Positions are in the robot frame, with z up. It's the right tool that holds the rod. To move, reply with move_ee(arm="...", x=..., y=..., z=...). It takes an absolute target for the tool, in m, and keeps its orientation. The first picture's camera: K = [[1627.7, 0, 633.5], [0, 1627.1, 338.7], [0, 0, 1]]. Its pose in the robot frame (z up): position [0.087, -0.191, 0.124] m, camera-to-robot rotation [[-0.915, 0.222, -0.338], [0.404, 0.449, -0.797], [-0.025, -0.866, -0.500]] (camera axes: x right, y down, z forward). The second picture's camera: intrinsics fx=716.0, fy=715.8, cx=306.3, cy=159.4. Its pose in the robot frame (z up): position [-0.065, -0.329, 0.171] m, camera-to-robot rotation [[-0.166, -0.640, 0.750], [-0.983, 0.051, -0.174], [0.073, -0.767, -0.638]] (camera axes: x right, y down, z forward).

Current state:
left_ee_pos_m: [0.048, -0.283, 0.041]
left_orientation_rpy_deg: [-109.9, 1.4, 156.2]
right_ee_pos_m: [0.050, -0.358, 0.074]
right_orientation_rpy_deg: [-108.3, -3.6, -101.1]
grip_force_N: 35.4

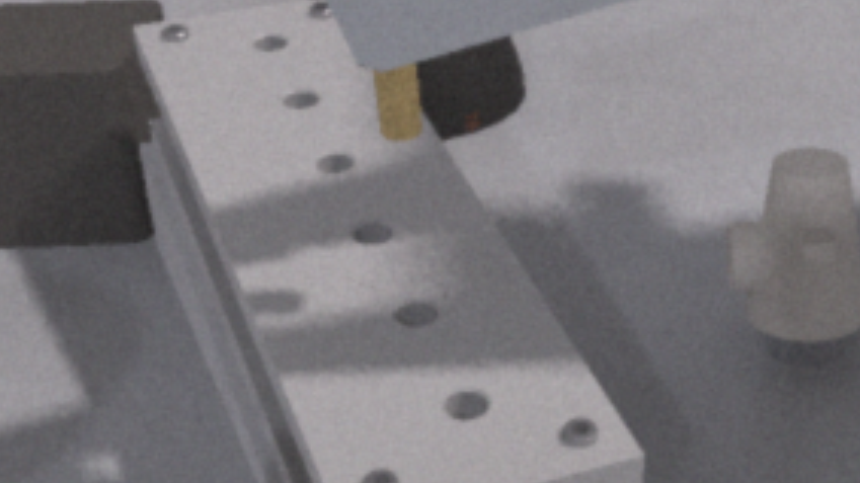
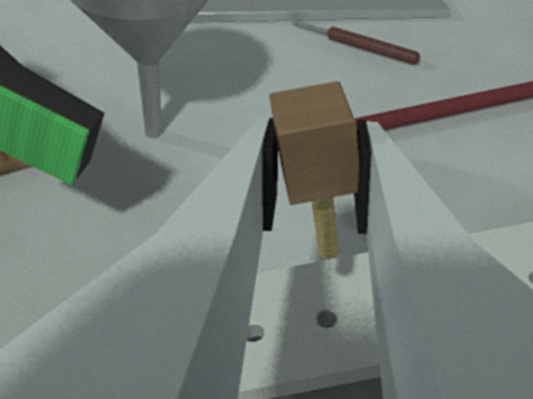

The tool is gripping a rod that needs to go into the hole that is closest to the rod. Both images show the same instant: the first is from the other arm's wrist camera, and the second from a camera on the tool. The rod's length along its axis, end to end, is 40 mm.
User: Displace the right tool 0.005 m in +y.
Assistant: move_ee(arm="right", x=0.050, y=-0.353, z=0.074)

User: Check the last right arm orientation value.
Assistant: [-108.3, -3.6, -101.1]

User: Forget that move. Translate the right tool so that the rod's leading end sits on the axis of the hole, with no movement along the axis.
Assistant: move_ee(arm="right", x=0.050, y=-0.356, z=0.074)
